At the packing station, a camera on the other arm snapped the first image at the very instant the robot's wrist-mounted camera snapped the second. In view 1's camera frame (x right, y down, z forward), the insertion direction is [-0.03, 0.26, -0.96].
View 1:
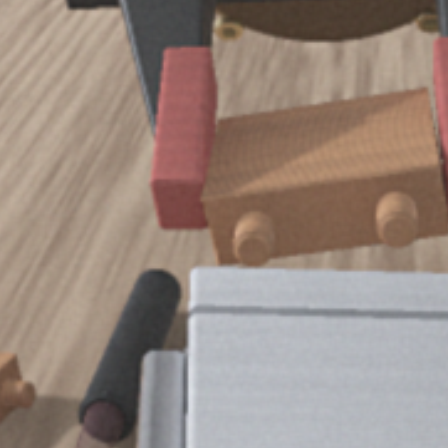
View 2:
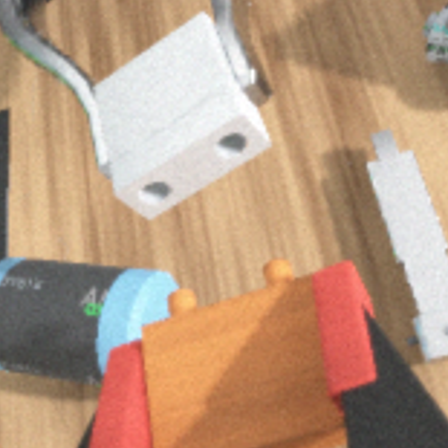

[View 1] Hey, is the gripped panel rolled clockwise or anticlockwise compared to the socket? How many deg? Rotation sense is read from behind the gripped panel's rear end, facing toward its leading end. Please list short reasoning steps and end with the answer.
Across its leading end, its midline runs from x=234, y=253 to x=417, y=229
Matched to the socket, that would run from x=232, y=234 to x=418, y=248
So it's rolled about 13° clockwise
Final answer: clockwise, 13°
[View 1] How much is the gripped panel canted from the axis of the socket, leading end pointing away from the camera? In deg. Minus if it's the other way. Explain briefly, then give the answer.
Leading end at x=324, y=241
30 mm back along its center line: x=327, y=138
If it were straight, that would be at x=307, y=136
The difference has a component of 4.1 px further from the camera
At about 6.4 px/mm, that's 4.1 / 6.4 = 0.6 mm
Its rear end leans asin(0.6 / 30) = 1° that way, so its leading end points nearer to the camera
Final answer: -1
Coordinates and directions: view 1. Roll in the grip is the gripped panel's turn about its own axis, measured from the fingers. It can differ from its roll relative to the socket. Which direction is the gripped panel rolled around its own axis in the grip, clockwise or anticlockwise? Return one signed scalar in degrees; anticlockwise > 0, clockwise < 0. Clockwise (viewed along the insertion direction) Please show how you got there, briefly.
Across its leading end, its midline runs from x=234, y=253 to x=417, y=229
Square in the fingers, that would run from x=232, y=243 to x=418, y=240
So it's rolled about 7° clockwise
Final answer: -7
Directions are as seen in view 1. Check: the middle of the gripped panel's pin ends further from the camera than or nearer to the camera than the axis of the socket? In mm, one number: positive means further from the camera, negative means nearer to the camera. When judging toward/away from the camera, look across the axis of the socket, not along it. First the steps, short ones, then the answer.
View 1: leading end at x=324, y=241, socket at x=331, y=321
View 2: leading end at x=227, y=279, socket at x=193, y=169
Let g be the gap along the axis, d the offset away from view 1's camera, and s the offset to the right in view 1
s ≈ 0.7 mm
In view 1 it looks 9.3 mm out along the axis: 0.54 g - 0.84 d = 9.3
In view 2 it looks 20.4 mm out along the axis: 0.75 g + 0.64 d + 0.14 s = 20.4
Solving: g = 23.6 mm, d = 4.1 mm
Final answer: +4.1
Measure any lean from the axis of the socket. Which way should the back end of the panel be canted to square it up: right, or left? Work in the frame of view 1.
It should be canted left.
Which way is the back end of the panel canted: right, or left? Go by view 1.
It's canted right.
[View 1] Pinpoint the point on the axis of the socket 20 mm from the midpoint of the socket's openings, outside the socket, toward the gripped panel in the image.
x=316, y=228
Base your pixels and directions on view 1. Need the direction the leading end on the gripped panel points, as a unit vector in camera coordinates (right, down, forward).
[-0.13, 0.26, -0.96]
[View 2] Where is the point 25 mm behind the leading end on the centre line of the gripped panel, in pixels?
x=254, y=415
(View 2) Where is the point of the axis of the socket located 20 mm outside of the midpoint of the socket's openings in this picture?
x=218, y=251
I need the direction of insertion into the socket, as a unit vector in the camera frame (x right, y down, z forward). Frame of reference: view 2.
[-0.26, -0.76, 0.59]
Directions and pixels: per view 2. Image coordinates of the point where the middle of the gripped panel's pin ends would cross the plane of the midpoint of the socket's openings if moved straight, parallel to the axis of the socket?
x=197, y=182
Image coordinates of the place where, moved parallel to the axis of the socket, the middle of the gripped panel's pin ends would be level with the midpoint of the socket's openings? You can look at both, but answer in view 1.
x=343, y=352
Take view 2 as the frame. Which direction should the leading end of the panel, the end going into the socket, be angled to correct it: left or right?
left
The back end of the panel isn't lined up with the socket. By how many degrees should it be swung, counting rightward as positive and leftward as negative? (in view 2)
+5°
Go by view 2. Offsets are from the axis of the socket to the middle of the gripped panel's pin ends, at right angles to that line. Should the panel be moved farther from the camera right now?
No
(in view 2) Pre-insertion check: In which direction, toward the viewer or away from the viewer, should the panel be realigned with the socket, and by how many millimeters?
Toward the viewer, 4.0 mm
